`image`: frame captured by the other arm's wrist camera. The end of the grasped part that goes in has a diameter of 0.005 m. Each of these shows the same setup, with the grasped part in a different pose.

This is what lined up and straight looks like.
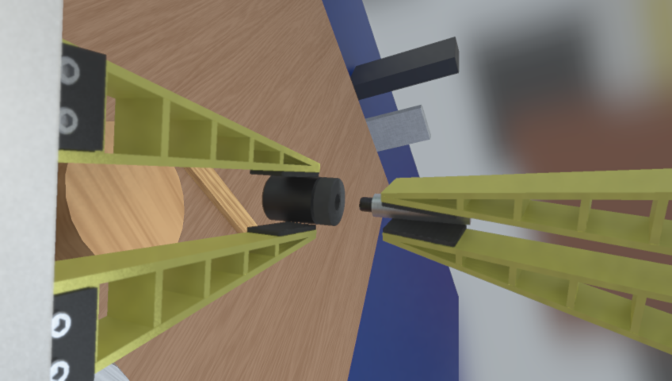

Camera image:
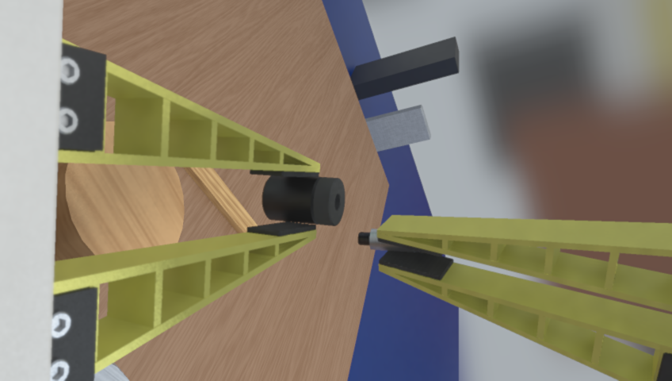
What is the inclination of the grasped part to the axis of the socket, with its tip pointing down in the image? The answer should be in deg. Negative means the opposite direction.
3

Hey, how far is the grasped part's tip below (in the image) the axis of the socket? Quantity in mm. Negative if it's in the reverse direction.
12.2

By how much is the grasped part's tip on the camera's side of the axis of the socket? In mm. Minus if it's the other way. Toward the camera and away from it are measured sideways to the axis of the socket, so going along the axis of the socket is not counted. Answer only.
-19.0

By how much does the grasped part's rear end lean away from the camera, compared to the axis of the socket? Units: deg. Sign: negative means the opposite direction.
5

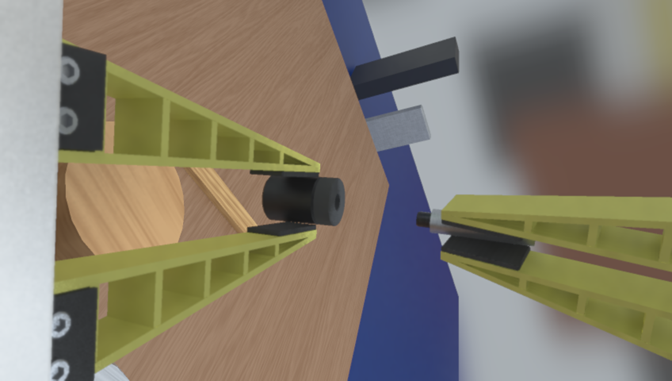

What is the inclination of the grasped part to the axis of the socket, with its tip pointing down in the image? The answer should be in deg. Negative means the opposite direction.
-2

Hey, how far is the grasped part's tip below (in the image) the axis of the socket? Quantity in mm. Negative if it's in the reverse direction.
3.3

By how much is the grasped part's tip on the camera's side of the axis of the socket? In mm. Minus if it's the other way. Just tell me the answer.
-1.3

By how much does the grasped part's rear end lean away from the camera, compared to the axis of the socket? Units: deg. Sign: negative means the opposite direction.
0

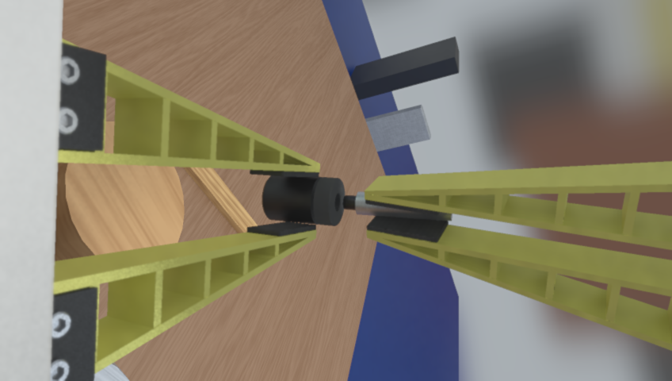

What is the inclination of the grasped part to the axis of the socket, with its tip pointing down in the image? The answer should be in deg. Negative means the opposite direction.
1

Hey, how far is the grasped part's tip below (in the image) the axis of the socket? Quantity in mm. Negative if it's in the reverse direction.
-0.2

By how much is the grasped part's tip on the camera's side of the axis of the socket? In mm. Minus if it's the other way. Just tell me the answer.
-0.3

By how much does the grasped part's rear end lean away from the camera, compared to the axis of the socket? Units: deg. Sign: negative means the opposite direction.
3

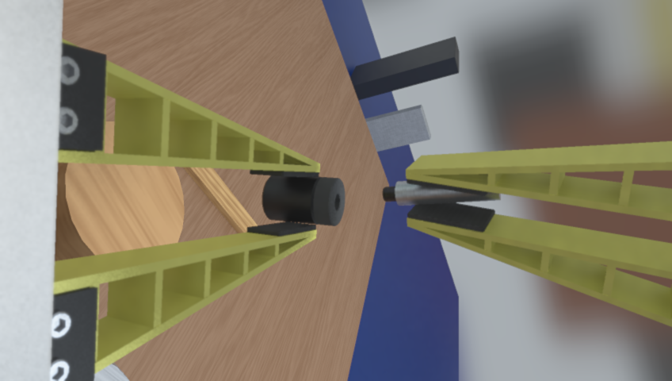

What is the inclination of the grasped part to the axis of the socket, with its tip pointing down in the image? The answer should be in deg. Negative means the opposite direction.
7

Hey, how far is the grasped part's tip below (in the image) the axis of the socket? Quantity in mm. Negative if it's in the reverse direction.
-3.8

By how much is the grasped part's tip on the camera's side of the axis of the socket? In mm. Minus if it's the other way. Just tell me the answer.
2.1

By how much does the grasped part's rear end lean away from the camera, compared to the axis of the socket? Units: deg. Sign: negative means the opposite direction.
-4

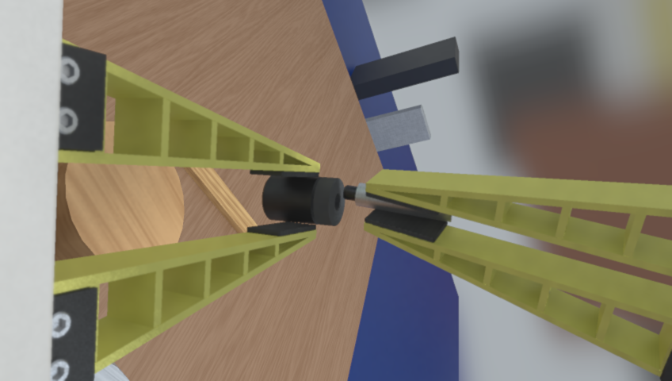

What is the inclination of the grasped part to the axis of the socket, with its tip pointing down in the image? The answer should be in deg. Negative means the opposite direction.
-5

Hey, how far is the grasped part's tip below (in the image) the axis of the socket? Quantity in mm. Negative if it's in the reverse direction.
-3.6

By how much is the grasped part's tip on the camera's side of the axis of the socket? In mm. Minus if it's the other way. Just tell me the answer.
2.0

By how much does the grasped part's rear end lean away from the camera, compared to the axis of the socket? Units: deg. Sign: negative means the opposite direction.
2

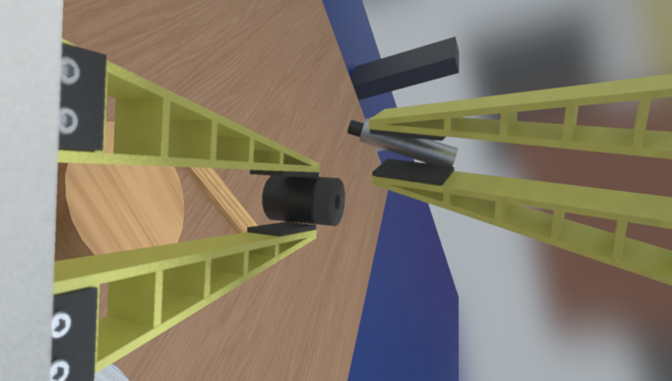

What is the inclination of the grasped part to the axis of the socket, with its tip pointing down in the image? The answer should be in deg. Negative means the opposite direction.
-15

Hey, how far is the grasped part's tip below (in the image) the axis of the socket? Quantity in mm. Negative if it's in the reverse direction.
-25.8

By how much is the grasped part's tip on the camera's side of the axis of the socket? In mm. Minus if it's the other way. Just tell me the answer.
2.9

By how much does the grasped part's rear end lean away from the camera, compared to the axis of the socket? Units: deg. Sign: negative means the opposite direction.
15

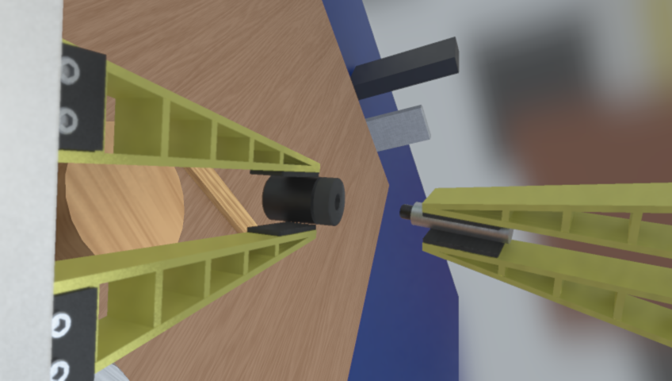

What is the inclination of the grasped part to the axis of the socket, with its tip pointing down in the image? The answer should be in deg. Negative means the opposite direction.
-5

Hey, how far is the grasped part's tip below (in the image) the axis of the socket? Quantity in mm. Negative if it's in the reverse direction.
1.2

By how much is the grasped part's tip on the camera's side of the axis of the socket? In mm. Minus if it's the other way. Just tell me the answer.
-6.0

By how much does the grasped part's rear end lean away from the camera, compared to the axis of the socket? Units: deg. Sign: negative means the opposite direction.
-10
